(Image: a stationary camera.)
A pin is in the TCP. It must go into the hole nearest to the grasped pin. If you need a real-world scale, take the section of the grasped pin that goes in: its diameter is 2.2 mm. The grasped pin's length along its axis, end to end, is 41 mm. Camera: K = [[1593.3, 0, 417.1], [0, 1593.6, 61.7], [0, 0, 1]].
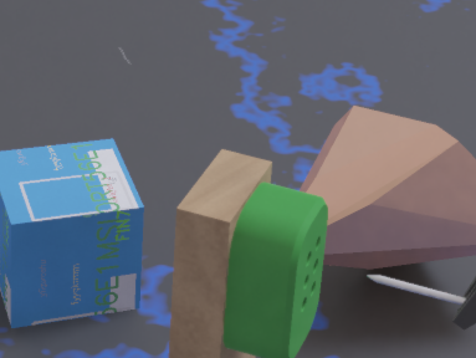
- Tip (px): (367, 275)
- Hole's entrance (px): (315, 266)
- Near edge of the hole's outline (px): (314, 265)
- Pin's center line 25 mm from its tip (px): (451, 298)
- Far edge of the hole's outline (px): (316, 266)
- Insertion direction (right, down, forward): [-0.96, -0.23, 0.18]
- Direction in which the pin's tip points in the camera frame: [-0.96, -0.23, 0.18]
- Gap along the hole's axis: 15.0 mm
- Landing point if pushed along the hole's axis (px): (316, 262)
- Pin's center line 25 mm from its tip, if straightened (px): (451, 298)
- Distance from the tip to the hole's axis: 1.2 mm
